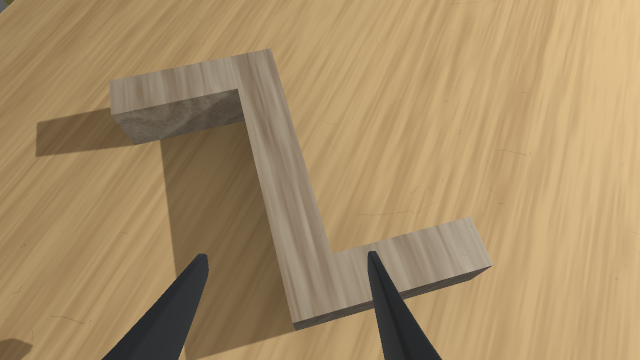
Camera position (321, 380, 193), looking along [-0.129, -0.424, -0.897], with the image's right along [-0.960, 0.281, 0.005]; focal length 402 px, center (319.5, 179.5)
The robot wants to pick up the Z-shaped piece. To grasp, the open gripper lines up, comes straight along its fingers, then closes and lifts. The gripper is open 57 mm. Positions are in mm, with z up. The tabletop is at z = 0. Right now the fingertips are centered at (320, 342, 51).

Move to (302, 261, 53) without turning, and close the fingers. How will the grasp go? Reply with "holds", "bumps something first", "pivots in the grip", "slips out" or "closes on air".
closes on air

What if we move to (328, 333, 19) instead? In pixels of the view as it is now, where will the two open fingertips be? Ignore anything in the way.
(205, 267) and (336, 265)

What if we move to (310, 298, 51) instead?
(217, 154) and (357, 152)
